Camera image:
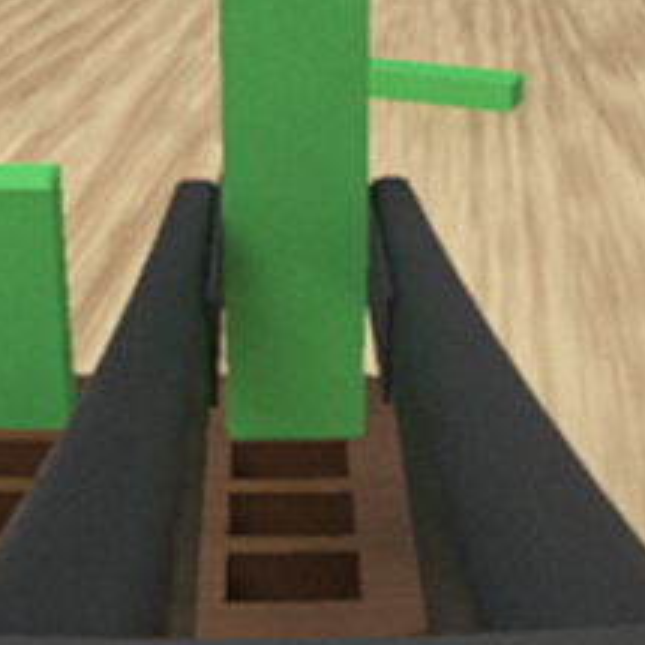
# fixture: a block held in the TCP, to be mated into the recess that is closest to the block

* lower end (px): (294, 422)
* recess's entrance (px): (293, 576)
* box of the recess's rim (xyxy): [224, 550, 364, 603]
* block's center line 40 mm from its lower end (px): (294, 95)
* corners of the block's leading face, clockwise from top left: (235, 406), (351, 404), (355, 438), (234, 439)
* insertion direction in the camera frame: [0.01, 0.96, 0.29]
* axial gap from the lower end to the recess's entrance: 22.2 mm
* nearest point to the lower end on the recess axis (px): (293, 422)
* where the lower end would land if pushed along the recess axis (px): (294, 575)
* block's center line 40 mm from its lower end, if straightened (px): (293, 95)
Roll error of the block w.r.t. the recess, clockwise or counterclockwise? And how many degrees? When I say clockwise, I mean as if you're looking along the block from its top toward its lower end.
0°
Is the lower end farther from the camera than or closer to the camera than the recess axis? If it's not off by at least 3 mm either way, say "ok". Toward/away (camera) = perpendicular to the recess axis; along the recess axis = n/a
ok
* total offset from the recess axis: 0.3 mm
